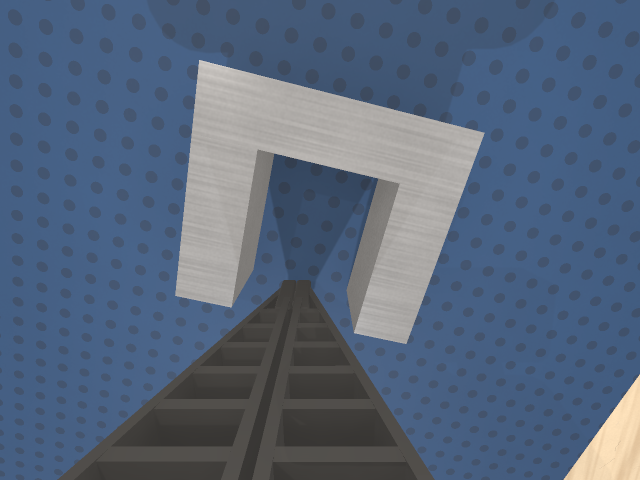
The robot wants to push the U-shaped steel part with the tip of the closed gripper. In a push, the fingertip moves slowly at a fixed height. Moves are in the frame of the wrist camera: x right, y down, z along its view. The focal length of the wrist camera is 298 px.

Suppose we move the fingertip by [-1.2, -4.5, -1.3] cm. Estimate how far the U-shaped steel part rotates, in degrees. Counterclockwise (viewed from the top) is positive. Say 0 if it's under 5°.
-28
